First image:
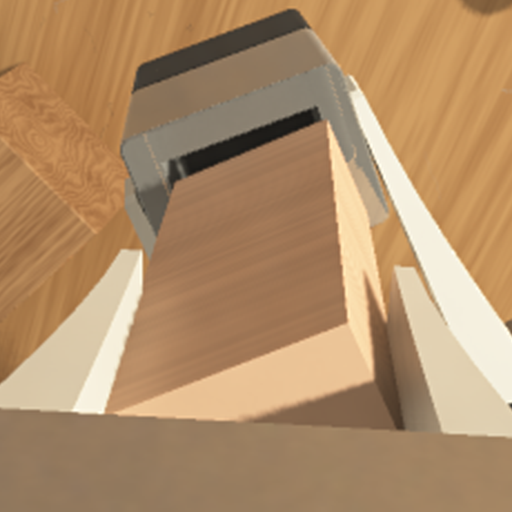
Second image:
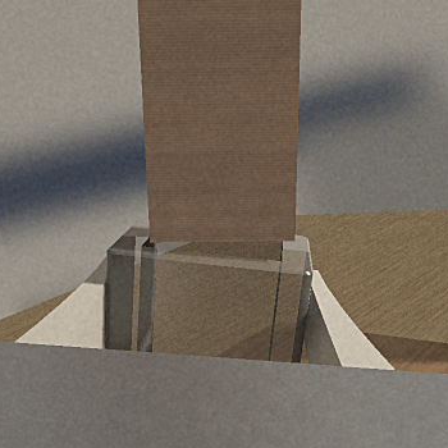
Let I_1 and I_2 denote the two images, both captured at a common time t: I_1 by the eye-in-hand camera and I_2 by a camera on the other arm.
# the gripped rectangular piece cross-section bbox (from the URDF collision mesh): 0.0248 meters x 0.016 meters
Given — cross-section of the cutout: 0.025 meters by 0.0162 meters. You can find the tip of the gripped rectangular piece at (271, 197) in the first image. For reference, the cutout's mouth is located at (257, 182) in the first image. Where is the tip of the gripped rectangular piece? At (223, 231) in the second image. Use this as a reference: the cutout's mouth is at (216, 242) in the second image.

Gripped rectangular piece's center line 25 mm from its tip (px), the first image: (267, 259)
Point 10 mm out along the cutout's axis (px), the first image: (261, 202)
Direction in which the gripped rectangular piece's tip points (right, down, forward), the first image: [0.00, -0.39, 0.92]
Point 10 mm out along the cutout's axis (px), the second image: (220, 189)
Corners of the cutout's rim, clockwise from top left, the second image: (158, 226), (282, 239), (282, 261), (141, 246)
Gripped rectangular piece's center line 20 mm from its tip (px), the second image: (221, 117)
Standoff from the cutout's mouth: 3 mm
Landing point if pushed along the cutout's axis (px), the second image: (222, 246)
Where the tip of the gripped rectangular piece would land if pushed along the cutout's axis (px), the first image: (270, 192)

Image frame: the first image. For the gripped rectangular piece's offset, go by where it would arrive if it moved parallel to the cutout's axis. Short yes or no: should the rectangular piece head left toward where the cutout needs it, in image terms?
Yes

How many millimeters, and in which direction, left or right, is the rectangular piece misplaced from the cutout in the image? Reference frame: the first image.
2 mm, right

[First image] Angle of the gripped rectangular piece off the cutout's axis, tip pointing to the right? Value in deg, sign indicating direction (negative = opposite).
6

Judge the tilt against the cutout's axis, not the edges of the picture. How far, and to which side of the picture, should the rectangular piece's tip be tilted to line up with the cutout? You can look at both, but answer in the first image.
6° to the left

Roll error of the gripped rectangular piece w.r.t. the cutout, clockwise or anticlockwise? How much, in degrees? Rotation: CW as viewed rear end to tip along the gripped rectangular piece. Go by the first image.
Anticlockwise, 4°

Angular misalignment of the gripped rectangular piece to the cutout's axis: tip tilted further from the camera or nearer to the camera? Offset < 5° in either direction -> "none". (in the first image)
none

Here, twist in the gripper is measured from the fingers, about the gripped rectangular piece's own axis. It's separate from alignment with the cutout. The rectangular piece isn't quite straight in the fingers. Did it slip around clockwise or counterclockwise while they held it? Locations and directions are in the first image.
It slipped around counterclockwise, 27 degrees.

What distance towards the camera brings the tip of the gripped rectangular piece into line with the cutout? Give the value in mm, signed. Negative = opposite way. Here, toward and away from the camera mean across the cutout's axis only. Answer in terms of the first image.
2

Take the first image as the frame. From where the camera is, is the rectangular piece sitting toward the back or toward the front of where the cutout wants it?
back

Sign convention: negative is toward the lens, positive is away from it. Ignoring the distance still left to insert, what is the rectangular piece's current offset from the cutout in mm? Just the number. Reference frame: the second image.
-2
